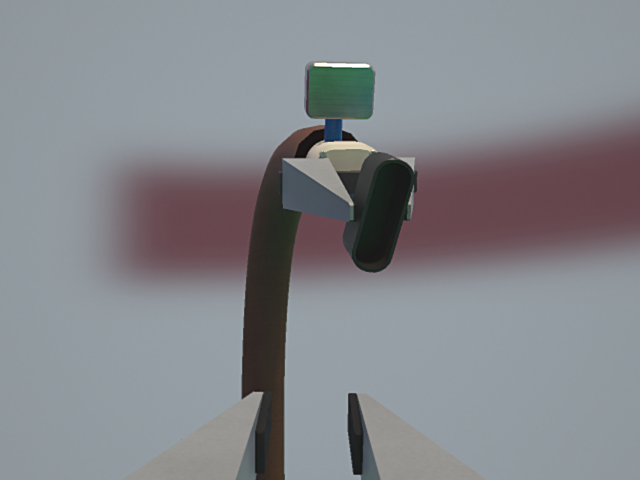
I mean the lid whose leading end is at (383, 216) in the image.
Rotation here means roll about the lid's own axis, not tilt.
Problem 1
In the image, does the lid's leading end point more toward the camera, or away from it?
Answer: toward
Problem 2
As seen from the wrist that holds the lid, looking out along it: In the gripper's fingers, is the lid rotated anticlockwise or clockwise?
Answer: anticlockwise
